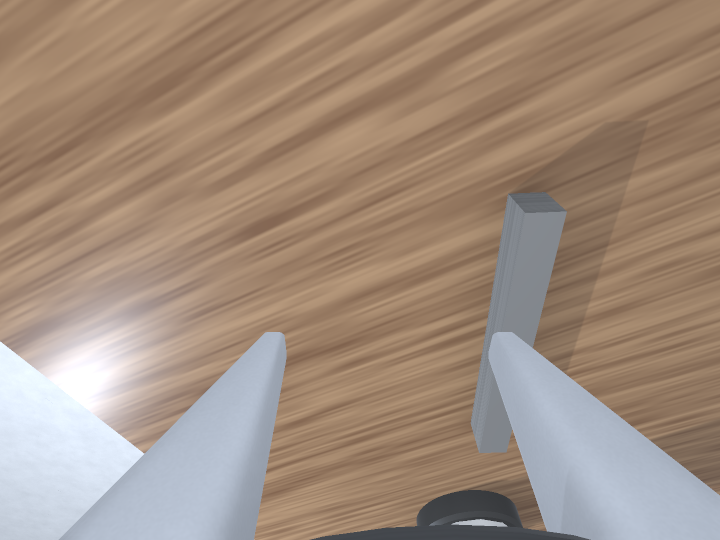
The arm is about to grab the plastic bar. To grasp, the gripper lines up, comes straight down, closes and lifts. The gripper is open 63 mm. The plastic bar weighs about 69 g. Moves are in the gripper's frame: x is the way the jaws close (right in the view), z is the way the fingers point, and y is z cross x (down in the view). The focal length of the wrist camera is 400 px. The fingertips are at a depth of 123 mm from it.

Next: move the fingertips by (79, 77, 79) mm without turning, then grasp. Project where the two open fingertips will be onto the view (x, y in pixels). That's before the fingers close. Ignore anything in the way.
(456, 351) and (564, 351)

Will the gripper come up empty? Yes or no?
No

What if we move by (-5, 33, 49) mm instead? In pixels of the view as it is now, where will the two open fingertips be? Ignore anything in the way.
(297, 325) and (435, 325)

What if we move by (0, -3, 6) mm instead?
(287, 324) and (486, 324)

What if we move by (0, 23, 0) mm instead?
(292, 396) and (478, 396)

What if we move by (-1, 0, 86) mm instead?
(310, 223) and (438, 224)

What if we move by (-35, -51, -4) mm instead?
(111, 191) and (385, 192)

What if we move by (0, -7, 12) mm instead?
(289, 303) and (483, 303)

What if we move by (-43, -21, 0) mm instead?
(125, 287) and (352, 287)

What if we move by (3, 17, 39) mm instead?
(310, 311) and (462, 311)
